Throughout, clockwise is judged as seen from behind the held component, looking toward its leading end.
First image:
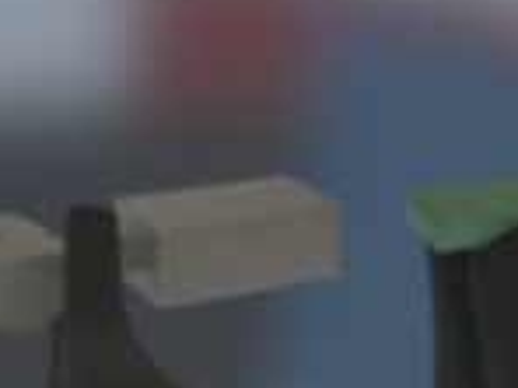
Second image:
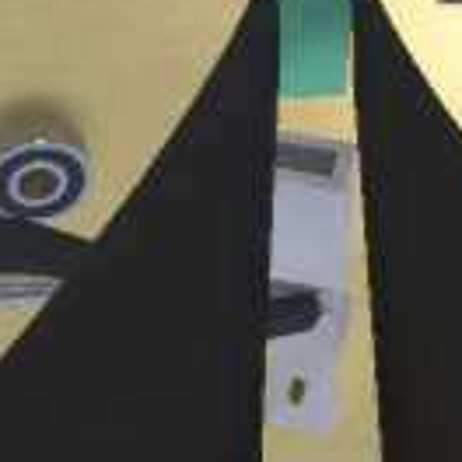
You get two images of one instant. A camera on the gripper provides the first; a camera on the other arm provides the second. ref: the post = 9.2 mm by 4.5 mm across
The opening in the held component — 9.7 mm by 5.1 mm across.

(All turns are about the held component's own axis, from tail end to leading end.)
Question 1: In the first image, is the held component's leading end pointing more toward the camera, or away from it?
away
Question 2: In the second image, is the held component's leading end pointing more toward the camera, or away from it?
toward
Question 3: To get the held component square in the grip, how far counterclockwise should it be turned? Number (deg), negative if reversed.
-17
